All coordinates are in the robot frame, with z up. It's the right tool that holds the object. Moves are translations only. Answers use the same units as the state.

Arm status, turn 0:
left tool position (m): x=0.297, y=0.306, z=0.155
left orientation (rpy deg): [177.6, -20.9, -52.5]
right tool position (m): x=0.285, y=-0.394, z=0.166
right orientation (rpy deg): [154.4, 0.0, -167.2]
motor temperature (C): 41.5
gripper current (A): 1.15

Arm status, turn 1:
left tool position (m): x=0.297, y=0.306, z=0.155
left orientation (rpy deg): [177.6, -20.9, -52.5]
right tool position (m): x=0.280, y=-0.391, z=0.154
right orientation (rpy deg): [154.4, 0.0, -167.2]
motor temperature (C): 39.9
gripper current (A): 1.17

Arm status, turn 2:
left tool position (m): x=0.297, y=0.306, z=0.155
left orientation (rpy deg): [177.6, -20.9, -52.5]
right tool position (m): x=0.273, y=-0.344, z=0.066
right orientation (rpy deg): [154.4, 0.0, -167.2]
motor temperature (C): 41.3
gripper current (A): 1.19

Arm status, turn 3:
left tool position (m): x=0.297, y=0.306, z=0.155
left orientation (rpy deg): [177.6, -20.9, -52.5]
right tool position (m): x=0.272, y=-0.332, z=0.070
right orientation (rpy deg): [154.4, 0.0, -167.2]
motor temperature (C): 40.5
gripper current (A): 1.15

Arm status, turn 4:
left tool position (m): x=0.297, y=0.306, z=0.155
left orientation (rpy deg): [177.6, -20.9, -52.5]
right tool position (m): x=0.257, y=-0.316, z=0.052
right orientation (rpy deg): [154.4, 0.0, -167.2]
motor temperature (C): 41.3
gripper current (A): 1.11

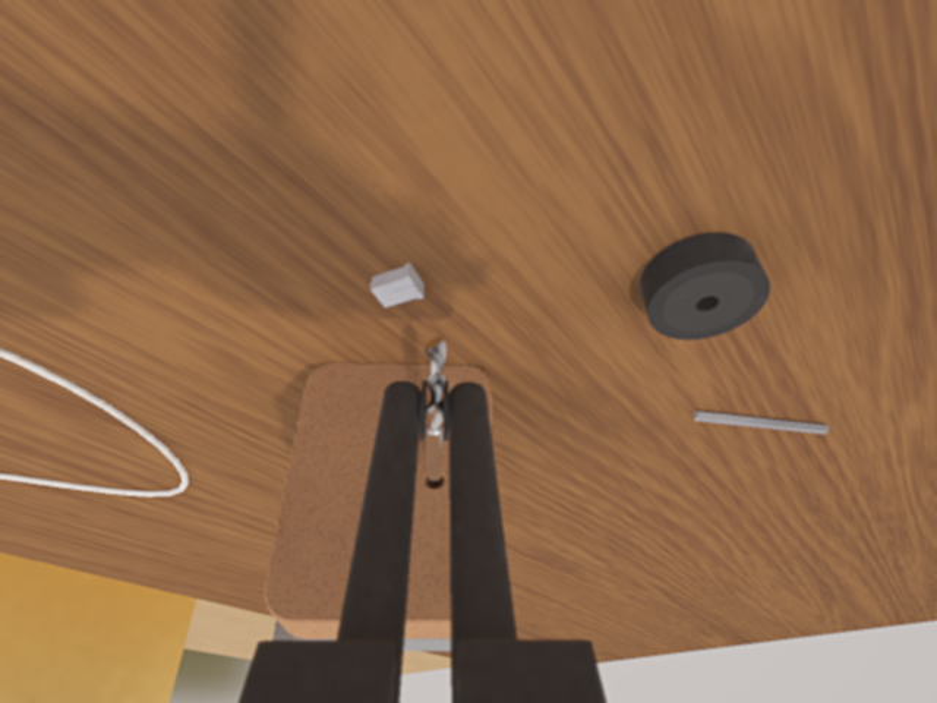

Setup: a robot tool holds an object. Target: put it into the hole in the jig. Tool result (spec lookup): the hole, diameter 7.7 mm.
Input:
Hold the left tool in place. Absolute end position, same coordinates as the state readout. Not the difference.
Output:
x=0.297, y=0.306, z=0.155
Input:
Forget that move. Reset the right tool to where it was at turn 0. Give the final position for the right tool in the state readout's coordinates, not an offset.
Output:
x=0.285, y=-0.394, z=0.166
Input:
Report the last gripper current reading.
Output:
1.11 A
